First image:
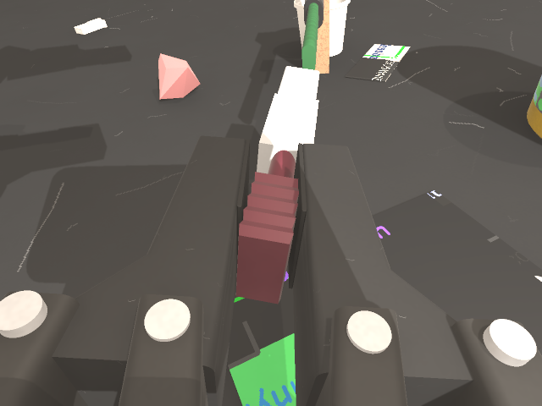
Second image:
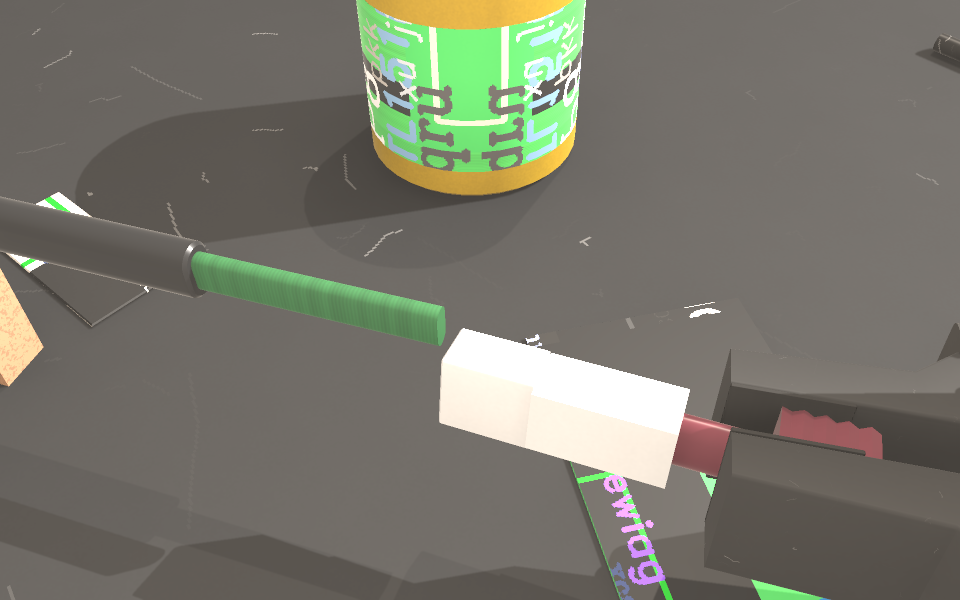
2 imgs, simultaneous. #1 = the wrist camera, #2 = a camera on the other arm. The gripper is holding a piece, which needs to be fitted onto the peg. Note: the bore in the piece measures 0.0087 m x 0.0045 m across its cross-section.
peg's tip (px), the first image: (308, 59)
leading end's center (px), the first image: (299, 91)
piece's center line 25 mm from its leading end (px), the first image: (289, 135)
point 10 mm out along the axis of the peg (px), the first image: (307, 73)
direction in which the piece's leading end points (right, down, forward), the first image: [0.15, -0.67, 0.73]
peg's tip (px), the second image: (441, 326)
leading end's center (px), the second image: (450, 375)
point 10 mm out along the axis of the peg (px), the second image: (498, 339)
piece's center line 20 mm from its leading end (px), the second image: (562, 406)
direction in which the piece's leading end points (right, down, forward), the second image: [-0.94, -0.24, 0.25]
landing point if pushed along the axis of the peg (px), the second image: (437, 372)
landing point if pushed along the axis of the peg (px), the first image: (299, 87)

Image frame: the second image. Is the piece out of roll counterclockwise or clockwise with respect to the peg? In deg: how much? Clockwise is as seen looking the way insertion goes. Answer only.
11.1° clockwise

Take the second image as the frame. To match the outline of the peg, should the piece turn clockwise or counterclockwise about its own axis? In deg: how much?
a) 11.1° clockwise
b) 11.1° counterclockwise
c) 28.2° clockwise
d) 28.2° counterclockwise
b

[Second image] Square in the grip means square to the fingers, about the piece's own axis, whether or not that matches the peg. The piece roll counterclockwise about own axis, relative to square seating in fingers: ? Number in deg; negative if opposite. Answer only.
-1.5

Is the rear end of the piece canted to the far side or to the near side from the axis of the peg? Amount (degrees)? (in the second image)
1.2° to the near side

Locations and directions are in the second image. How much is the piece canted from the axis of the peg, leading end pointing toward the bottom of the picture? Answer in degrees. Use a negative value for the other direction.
-1.7

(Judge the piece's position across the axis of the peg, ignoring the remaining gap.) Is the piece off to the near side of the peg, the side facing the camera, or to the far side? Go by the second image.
far

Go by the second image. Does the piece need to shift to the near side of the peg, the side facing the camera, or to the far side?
near
